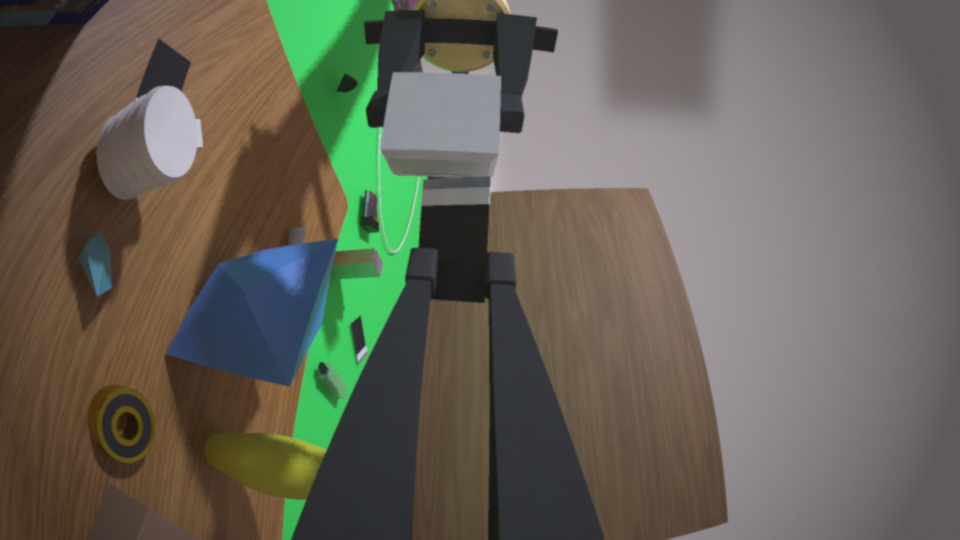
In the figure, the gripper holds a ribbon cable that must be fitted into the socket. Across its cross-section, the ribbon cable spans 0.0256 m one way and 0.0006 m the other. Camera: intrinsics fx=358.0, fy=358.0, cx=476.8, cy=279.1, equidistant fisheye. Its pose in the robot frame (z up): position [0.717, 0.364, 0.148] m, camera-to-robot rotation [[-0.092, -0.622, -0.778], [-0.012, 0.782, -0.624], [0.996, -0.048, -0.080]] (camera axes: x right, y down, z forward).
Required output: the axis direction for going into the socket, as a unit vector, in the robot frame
[0.55, -0.83, 0.09]
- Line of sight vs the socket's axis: 69 degrees
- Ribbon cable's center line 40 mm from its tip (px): (449,290)
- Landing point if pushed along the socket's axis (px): (456,172)

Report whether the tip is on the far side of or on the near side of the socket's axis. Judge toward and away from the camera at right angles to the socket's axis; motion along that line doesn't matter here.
Near side

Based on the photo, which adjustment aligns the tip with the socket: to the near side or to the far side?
Far side

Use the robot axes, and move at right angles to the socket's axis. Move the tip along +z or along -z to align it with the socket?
-z

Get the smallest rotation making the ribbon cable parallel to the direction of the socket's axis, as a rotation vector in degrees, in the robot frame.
[1, 0, -4]
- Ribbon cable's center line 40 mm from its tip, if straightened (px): (449,290)
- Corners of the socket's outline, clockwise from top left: (401,172), (475,175), (475,177), (402,174)

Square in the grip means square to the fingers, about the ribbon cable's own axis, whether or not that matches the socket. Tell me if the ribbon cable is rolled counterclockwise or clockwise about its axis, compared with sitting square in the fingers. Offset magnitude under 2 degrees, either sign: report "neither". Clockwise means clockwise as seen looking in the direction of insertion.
Counterclockwise
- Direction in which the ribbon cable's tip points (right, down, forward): [0.05, -1.00, 0.01]
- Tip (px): (456,177)

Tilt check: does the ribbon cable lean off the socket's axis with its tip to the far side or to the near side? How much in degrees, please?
Near side, 4 degrees

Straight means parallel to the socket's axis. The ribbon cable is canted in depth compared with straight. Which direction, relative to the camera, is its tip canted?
Toward the camera
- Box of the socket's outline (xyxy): [401, 172, 475, 177]
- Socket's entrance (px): (438,174)

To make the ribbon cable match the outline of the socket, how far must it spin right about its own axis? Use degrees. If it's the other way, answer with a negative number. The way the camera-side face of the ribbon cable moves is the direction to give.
19
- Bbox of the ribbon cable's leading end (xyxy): [424, 176, 489, 179]

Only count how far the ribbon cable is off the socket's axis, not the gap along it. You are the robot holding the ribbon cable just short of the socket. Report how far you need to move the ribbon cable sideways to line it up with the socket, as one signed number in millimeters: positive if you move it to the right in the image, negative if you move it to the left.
-6.4 mm
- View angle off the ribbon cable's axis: 73 degrees

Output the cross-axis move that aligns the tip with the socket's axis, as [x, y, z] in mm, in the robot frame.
[-1.2, -1.5, -6.8]
